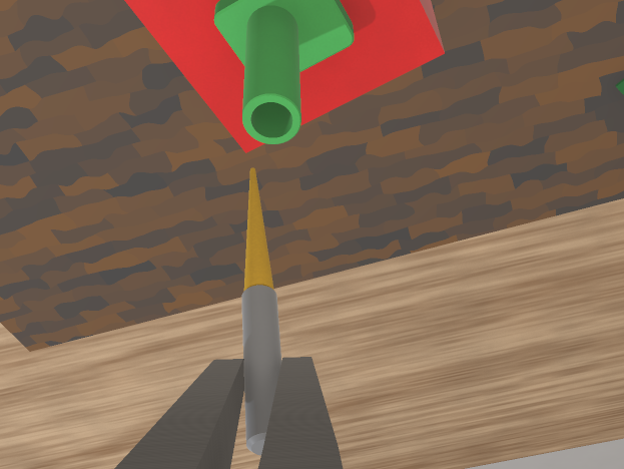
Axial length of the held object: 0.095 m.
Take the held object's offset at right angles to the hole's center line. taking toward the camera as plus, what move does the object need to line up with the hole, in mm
-4.0 mm
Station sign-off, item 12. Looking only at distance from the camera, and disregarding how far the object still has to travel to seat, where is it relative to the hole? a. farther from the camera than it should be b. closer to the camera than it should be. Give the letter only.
b
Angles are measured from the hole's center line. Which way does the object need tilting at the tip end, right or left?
Right
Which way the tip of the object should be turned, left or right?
It should be turned to the right.
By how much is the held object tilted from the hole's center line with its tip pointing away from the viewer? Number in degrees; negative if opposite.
-1
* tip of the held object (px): [252, 169]
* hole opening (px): [271, 120]
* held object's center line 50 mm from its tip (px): [259, 295]
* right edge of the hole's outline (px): [292, 121]
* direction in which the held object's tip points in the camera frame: [-0.13, -0.77, 0.62]
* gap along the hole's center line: 31.6 mm
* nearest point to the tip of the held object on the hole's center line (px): [271, 181]
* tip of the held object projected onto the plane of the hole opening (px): [254, 108]
